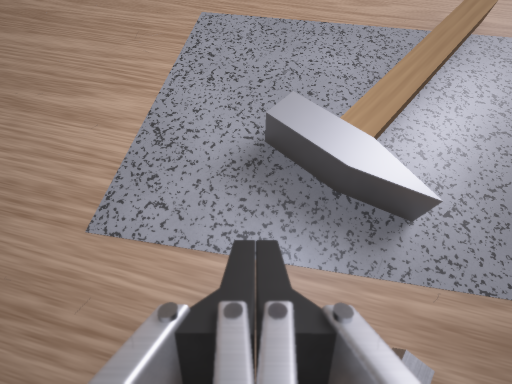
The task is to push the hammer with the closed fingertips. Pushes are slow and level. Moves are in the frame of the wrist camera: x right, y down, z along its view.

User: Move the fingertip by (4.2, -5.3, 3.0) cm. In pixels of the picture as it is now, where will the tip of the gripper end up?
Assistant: (338, 145)

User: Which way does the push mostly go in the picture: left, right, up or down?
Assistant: up

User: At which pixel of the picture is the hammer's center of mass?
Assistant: (346, 134)

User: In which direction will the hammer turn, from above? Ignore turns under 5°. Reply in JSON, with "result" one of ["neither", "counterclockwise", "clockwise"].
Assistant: {"result": "neither"}
